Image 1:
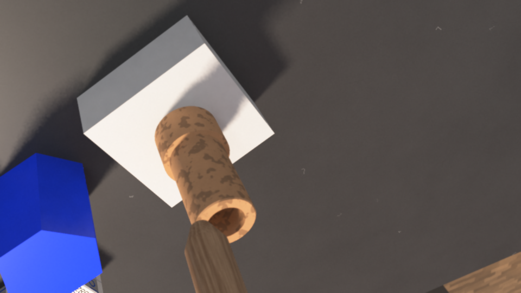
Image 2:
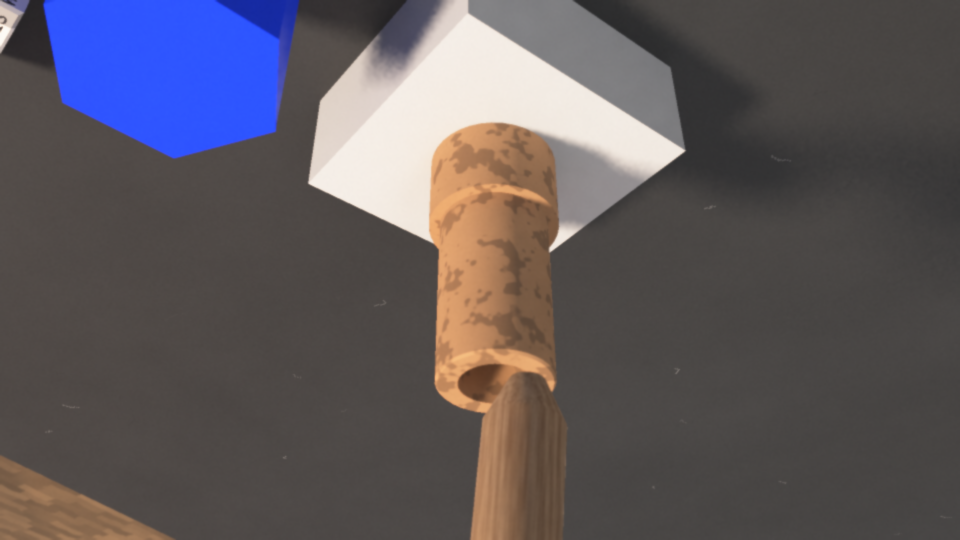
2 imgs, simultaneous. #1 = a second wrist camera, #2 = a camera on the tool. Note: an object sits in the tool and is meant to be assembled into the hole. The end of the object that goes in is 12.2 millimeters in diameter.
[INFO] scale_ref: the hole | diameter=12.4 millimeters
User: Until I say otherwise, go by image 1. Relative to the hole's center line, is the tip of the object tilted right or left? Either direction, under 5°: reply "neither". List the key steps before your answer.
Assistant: Tip at [199, 226]
10 mm back along its center line: [209, 255]
If it were straight, that would be at [209, 252]
The difference has a component of 1.6 px left
At about 3.83 px/mm, that's 1.6 / 3.83 = 0.4 mm
Its back end leans asin(0.4 / 10) = 2° that way, so its tip points right
Answer: neither

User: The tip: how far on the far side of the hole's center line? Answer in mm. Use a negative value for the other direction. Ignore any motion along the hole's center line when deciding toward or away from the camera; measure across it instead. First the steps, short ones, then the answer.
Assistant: Image 1: tip at [199, 226], hole at [226, 222]
Image 2: tip at [527, 381], hole at [495, 384]
Let g be the gap along the axis, d the offset away from image 1's camera, and s the offset to the right in image 1
s ≈ -7.4 mm
In image 1 it looks -2.1 mm out along the axis: 0.75 g + 0.66 d + 0.02 s = -2.1
In image 2 it looks 4.7 mm across the axis (right is positive): -0.84 d + 0.55 s = 4.7
Solving: g = 6.6 mm, d = -10.4 mm
Answer: -10.4

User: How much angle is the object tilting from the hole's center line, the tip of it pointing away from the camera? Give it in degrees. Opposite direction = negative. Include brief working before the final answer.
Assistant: If it were straight, the object would be seen about 48° from end-on
It's seen about 52° from end-on
Its back end leans 52 - 48 = 4° farther from the camera, so its tip points closer to the camera
Answer: -4

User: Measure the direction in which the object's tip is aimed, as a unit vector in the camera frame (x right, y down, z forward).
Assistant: [-0.33, -0.65, 0.68]

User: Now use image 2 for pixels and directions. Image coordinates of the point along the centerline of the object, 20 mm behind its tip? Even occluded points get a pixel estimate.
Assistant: [518, 508]

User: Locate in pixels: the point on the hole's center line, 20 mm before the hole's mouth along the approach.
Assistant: [497, 500]

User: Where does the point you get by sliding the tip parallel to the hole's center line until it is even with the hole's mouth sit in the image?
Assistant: [526, 343]

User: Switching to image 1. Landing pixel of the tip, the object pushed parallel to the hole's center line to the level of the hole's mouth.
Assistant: [193, 210]
